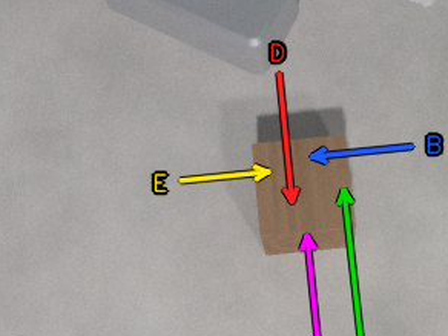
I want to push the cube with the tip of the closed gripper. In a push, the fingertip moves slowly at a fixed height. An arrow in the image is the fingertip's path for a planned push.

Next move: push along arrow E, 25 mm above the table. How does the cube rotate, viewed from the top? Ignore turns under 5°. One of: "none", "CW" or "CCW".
CW
